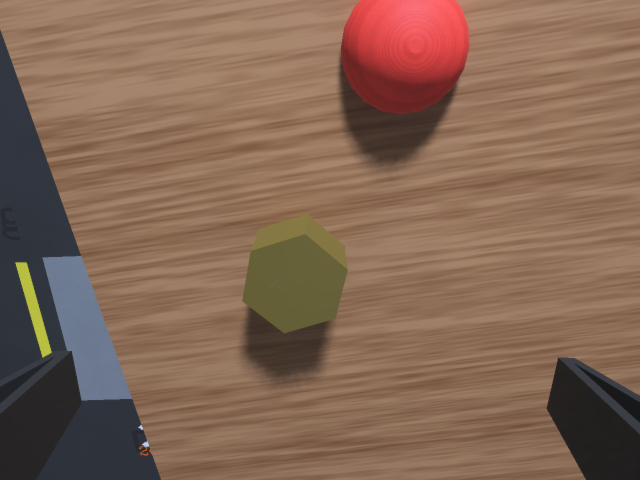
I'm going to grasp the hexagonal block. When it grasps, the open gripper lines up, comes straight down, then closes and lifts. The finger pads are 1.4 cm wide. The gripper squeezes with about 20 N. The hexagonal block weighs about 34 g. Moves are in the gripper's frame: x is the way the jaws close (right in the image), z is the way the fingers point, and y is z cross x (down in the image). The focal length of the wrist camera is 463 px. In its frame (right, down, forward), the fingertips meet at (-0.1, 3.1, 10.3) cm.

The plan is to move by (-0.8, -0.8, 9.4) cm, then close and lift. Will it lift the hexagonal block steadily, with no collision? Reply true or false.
false

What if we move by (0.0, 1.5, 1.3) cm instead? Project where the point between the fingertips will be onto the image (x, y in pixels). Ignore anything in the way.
(315, 397)

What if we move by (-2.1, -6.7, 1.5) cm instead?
(216, 56)

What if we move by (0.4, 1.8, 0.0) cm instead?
(330, 444)

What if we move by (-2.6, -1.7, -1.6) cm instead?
(170, 357)

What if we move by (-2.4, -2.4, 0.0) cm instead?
(198, 280)

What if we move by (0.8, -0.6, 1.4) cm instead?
(346, 325)

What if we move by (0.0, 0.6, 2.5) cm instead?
(315, 342)

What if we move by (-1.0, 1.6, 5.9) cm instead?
(288, 312)
